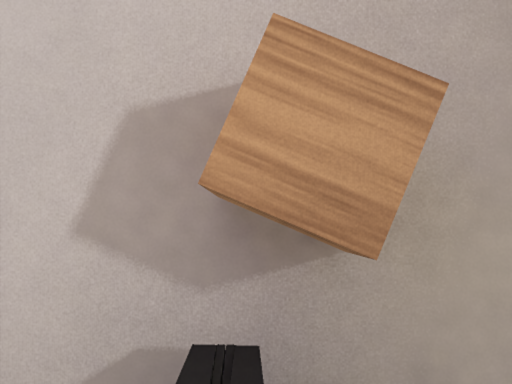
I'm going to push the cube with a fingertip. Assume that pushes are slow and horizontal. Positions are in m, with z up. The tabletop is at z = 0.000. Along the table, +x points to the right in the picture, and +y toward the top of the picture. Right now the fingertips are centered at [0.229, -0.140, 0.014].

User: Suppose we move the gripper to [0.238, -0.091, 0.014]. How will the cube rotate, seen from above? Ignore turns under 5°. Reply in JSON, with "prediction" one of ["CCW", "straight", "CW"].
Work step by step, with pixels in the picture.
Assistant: The push goes from [226, 355] to [266, 155].
In the picture, it goes mostly up.
The center of mass is at [314, 150].
The push's line passes left of the center of mass.
Pushing up, left of the center of mass, turns it clockwise.
Answer: {"prediction": "CW"}

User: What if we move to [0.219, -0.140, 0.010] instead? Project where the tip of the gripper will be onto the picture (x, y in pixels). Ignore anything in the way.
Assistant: [188, 353]

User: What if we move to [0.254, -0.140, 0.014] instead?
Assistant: [332, 356]
